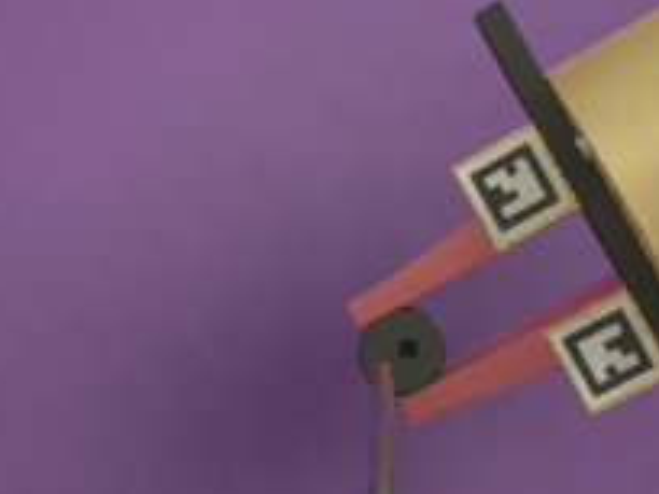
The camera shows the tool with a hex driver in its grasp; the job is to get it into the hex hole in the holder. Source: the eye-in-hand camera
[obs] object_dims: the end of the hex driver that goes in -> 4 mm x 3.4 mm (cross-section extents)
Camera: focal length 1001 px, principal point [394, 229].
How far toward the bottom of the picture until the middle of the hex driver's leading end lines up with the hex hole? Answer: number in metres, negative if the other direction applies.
-0.0030
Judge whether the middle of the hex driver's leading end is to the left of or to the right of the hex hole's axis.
Left
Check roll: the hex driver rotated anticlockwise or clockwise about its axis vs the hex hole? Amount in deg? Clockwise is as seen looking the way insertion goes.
Can't tell exactly from this view: probably between 31° clockwise and 5° anticlockwise. I'd look again from closer, or from another side.
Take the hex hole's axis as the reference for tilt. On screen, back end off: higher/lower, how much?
Lower, 21°
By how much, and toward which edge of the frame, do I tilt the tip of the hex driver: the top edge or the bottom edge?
21° toward the bottom edge
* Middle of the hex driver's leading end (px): [383, 370]
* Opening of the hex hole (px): [408, 349]
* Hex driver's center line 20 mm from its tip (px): [382, 429]
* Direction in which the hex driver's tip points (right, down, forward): [-0.01, -0.33, 0.94]
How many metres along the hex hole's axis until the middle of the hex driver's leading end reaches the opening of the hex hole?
Unclear from nearly end-on: about 0.0000 to 0.0120 m. A side view would settle it.
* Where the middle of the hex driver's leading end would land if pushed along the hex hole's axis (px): [383, 365]
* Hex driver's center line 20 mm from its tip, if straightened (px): [382, 384]
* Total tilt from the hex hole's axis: 21°
